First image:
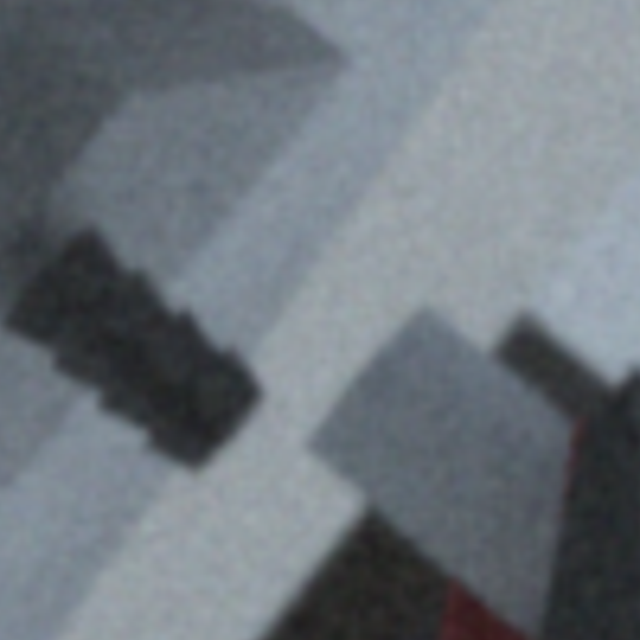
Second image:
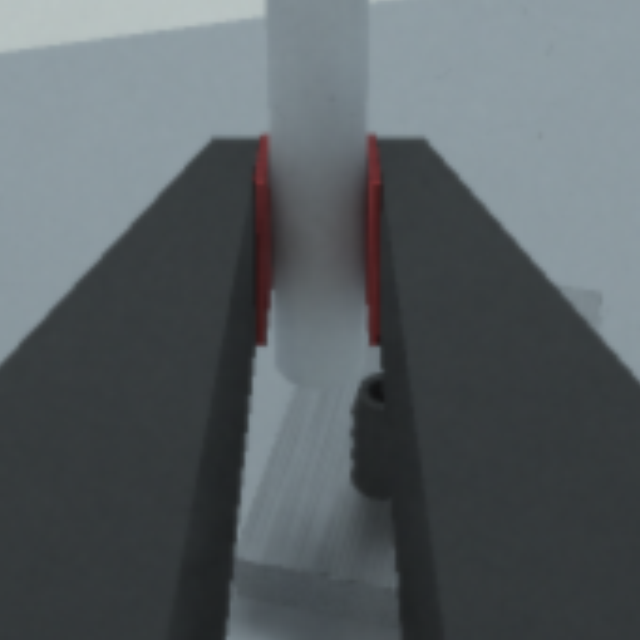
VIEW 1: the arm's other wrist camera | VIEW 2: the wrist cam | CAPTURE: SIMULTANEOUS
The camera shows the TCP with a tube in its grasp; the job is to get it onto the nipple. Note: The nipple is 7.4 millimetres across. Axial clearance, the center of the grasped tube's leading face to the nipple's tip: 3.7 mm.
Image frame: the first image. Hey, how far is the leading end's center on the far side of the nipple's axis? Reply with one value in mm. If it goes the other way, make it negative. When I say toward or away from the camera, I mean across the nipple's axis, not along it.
-2

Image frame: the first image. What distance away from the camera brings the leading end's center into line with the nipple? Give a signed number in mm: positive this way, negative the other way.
+2
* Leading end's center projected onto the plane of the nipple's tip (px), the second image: (319, 383)
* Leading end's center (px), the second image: (318, 359)
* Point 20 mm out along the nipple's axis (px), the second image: (387, 248)
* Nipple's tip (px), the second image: (383, 390)
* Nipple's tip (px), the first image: (232, 433)
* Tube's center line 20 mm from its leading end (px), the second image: (318, 213)
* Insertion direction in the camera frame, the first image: [-0.77, -0.63, 0.10]
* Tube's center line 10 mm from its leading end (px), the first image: (509, 496)
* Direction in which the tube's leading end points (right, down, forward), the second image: [0.00, 0.88, 0.47]
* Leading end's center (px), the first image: (366, 375)

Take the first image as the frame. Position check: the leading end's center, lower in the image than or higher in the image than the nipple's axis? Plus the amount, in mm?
7 mm higher

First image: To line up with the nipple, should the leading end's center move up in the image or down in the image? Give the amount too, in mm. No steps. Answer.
7 mm down
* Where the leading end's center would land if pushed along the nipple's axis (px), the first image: (313, 330)

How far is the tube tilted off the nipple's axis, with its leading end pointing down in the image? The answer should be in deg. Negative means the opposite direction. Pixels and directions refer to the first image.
0

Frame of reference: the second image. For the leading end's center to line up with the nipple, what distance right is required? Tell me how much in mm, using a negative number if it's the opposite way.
+7

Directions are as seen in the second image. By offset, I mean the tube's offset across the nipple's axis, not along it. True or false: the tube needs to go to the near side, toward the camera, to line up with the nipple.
True

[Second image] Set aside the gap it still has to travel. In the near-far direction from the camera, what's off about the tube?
It's too far from the camera.
